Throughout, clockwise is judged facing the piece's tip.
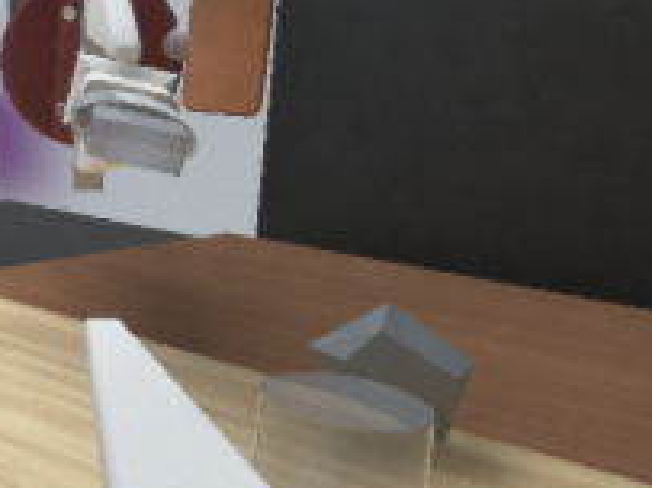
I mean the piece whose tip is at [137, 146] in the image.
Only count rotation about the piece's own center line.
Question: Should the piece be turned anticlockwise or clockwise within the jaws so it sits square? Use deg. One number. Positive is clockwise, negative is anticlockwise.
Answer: -10
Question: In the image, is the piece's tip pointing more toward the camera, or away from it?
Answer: toward
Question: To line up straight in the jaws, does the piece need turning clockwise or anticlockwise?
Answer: anticlockwise
